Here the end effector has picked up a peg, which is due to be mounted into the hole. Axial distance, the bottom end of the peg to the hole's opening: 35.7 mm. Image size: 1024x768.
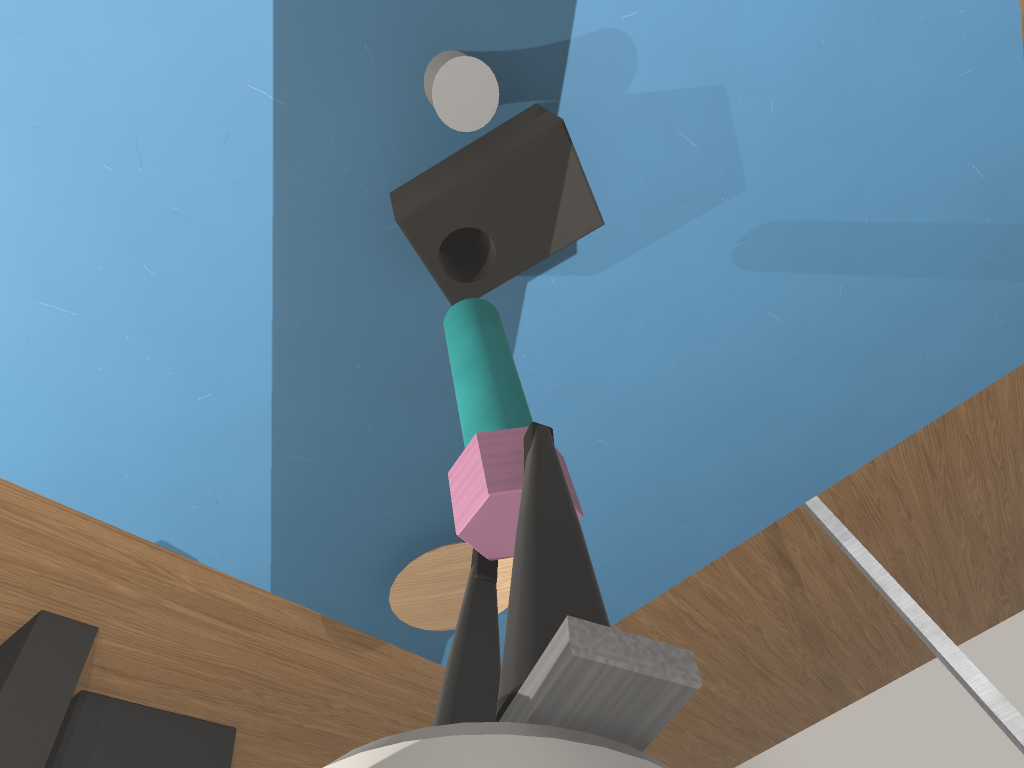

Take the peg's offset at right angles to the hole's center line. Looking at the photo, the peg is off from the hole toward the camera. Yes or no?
No
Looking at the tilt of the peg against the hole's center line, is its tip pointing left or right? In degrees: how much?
right, 4°
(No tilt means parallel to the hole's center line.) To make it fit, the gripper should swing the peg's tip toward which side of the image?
Left
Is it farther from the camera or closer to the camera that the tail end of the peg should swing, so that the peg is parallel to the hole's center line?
closer
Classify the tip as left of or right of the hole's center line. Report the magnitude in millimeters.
left, 9.7 mm
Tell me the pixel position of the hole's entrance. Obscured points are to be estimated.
(467, 256)
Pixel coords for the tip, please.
(471, 320)
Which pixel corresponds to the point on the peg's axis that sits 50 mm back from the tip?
(489, 393)
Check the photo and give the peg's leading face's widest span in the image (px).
48 px
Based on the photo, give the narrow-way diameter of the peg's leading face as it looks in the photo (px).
39 px
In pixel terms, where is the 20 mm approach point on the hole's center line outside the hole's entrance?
(474, 272)
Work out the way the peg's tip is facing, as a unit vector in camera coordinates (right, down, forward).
[-0.19, -0.65, 0.74]
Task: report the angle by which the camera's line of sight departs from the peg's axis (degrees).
35°
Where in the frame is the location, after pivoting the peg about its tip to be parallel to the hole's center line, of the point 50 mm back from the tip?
(495, 382)
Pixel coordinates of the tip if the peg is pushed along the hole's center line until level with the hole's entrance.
(458, 286)
